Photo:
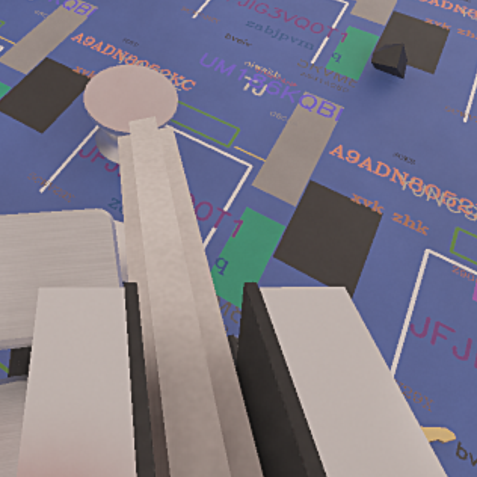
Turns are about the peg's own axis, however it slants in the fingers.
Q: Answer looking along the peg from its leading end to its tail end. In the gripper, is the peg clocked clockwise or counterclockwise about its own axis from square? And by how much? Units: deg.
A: 12° clockwise
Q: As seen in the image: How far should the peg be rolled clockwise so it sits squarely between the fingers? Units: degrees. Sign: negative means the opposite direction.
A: 12
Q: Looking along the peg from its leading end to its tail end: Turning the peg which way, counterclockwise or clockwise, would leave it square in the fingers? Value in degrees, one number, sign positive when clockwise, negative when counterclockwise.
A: -12
